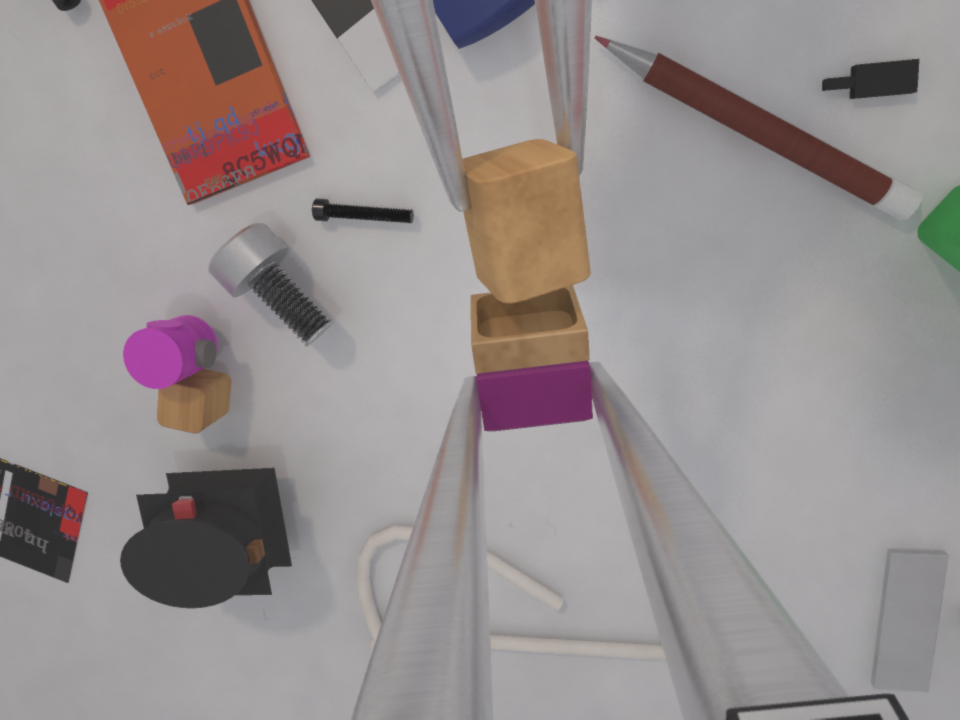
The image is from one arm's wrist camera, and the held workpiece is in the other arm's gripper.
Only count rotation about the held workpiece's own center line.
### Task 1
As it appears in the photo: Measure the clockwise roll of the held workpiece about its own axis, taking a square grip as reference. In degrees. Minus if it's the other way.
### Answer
-1.3
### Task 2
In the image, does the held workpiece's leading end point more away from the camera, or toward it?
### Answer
Away
